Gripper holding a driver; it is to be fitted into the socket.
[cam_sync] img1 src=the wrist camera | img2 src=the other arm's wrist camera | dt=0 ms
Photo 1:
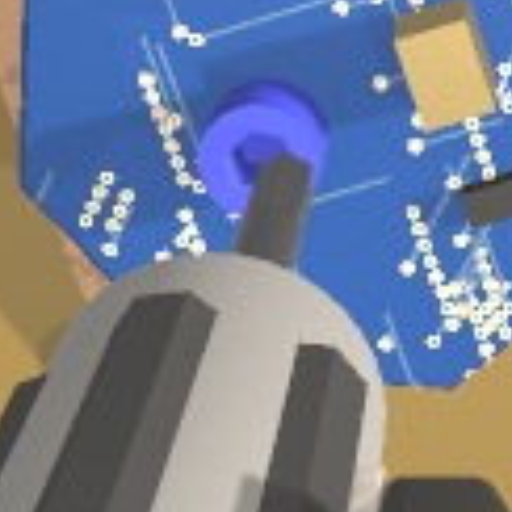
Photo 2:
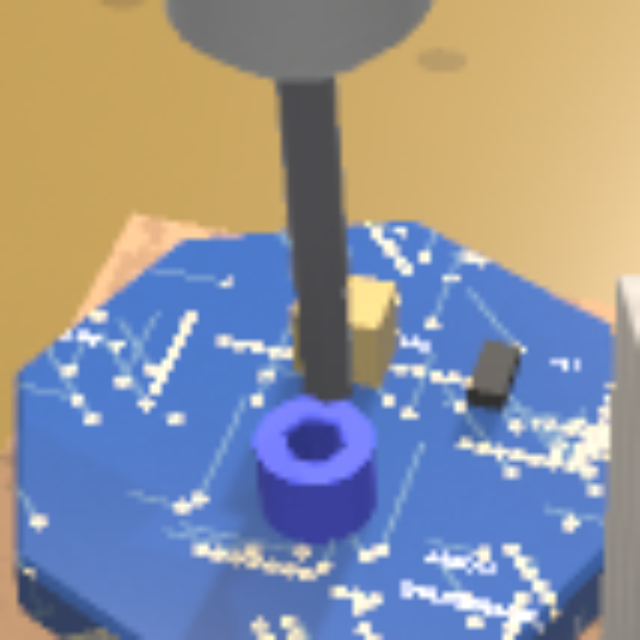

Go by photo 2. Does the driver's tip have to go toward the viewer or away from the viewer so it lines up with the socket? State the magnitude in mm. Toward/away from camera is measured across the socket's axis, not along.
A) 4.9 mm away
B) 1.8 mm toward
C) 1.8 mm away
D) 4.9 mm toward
B

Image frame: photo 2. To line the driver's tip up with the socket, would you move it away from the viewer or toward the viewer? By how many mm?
1.8 mm toward

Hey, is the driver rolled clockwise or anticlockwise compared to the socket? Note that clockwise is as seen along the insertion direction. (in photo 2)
clockwise

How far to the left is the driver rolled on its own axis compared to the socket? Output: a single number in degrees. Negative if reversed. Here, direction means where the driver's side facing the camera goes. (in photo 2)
18

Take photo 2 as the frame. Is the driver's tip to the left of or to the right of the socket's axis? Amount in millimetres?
1.2 mm right
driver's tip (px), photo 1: (287, 177)
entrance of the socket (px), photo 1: (258, 163)
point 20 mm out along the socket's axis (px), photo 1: (219, 285)
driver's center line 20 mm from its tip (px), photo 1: (250, 299)
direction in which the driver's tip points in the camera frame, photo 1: [0.00, -0.26, 0.96]
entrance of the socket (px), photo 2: (314, 439)
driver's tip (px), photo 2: (329, 387)
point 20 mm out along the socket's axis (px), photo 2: (300, 217)
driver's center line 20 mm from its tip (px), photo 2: (312, 162)
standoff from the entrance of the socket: 3.0 mm
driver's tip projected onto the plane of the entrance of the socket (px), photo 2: (330, 419)
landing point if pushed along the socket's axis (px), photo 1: (291, 161)
